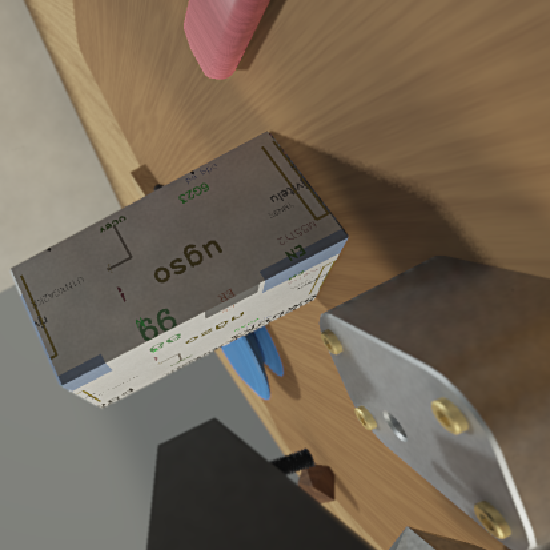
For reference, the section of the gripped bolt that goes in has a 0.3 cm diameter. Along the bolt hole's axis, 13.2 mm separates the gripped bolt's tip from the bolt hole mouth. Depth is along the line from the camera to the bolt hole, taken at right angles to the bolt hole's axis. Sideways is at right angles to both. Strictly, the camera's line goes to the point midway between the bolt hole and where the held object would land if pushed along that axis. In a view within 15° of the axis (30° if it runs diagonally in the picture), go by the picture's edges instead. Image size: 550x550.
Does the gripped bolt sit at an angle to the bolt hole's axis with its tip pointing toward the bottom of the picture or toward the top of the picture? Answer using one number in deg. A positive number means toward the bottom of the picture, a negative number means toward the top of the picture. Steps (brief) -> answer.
Tip at (310, 457)
10 mm back along its center line: (249, 478)
If it were straight, that would be at (252, 485)
The difference has a component of 8.2 px toward the top of the picture
At about 7.09 px/mm, that's 8.2 / 7.09 = 1.2 mm
Its rear end leans asin(1.2 / 10) = 7° that way, so its tip points toward the bottom of the picture
So: +7
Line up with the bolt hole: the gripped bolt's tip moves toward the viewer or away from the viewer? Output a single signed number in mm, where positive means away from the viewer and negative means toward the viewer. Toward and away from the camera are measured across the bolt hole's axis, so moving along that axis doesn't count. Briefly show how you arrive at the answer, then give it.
Tip at (310, 457), bolt hole at (394, 426)
Gap along the axis ≈ 13.2 mm
Pushed straight in, it lands at (388, 418)
Its miss has a component of 1.2 px away from the viewer
Scale that way ≈ 1.92 px/mm
Offset = 1.2 / 1.92 = 0.6 mm
So: -0.6
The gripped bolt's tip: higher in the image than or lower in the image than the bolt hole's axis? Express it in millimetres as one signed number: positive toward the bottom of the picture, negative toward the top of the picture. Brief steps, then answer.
Tip at (310, 457), bolt hole at (394, 426)
Gap along the axis ≈ 13.2 mm
Pushed straight in, it lands at (388, 418)
Its miss has a component of 9.5 px toward the top of the picture
Scale that way ≈ 7.37 px/mm
Offset = 9.5 / 7.37 = 1.3 mm
So: -1.3
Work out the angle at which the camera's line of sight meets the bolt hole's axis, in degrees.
74
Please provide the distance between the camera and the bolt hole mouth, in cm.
9.7 cm
